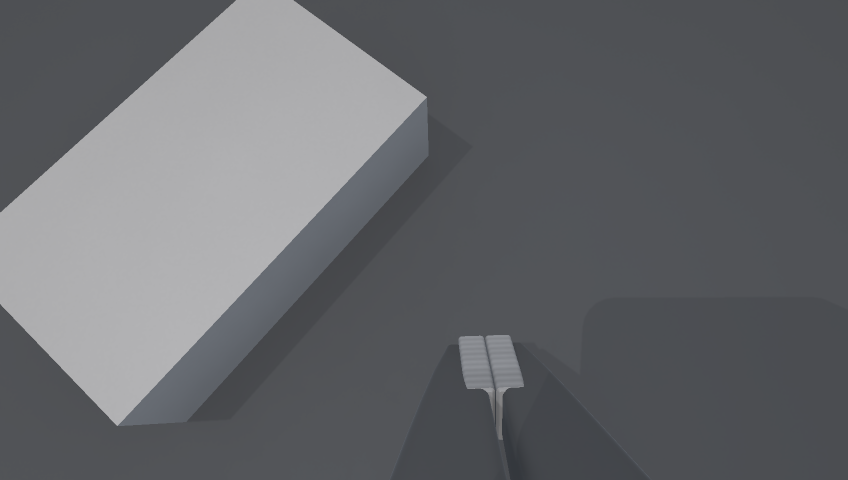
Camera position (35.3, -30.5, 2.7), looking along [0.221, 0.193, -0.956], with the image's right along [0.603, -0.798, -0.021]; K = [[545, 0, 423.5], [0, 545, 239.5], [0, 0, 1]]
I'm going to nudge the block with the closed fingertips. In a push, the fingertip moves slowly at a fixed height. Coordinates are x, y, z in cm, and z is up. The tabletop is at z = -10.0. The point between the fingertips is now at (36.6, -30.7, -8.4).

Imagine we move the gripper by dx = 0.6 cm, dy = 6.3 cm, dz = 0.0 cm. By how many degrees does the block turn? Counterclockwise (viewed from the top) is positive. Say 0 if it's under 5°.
19

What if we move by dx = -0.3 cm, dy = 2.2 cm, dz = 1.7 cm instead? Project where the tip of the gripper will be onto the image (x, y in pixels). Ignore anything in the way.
(377, 287)
